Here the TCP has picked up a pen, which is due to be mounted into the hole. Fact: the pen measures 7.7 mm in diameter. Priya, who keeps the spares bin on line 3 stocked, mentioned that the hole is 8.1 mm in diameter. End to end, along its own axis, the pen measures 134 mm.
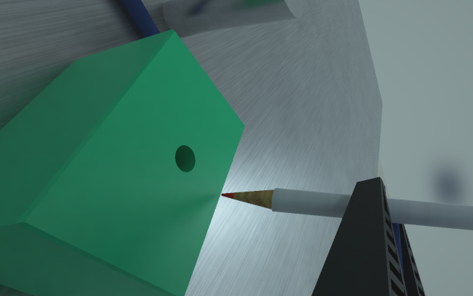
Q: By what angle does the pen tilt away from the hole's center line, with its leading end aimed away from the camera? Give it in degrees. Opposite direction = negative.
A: -13

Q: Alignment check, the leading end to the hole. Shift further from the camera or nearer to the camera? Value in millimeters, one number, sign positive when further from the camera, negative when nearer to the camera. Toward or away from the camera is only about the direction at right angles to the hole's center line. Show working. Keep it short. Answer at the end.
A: Leading end at (221, 194), hole at (185, 158)
Gap along the axis ≈ 1.1 mm
Pushed straight in, it lands at (218, 195)
Its miss has a component of 27.8 px further from the camera
Scale that way ≈ 2.17 px/mm
Offset = 27.8 / 2.17 = 12.8 mm
=> -12.8

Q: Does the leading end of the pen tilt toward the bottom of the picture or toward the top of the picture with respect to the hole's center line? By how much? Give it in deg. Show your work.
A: Leading end at (221, 194)
50 mm back along its center line: (372, 208)
If it were straight, that would be at (368, 173)
The difference has a component of 40.1 px toward the bottom of the picture
At about 3.27 px/mm, that's 40.1 / 3.27 = 12.3 mm
Its tail end leans asin(12.3 / 50) = 14° that way, so its leading end points toward the top of the picture
=> 14 deg up
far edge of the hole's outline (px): (195, 157)
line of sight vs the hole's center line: 49 deg
